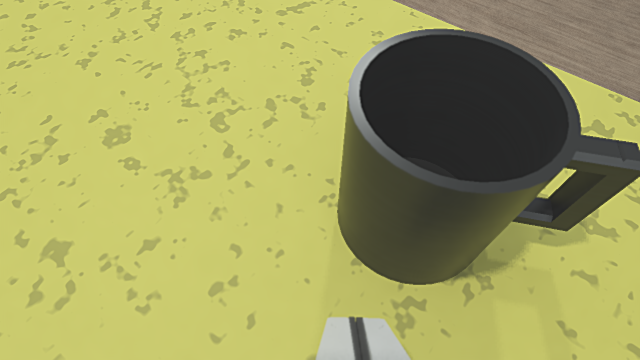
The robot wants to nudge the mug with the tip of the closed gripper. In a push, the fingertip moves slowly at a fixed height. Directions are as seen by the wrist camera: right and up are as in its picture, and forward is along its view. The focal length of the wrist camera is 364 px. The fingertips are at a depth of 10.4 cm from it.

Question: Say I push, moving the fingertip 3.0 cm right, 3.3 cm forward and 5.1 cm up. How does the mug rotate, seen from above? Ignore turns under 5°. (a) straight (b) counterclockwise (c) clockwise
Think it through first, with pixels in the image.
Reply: The push goes from (355, 325) to (425, 156).
In the image, it goes mostly up.
The center of mass is at (440, 178). Projected to the push's height, it's at (453, 152).
The push's line passes left of the center of mass.
Pushing up, left of the center of mass, turns it clockwise.
Answer: c

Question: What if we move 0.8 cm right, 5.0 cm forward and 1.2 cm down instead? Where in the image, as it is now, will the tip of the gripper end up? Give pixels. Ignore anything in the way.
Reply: (361, 307)

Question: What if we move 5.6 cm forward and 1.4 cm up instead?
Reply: (342, 243)

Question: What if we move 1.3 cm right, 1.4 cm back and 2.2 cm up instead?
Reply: (413, 261)

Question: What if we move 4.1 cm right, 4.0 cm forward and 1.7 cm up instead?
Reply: (450, 243)

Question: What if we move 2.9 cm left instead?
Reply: (252, 325)
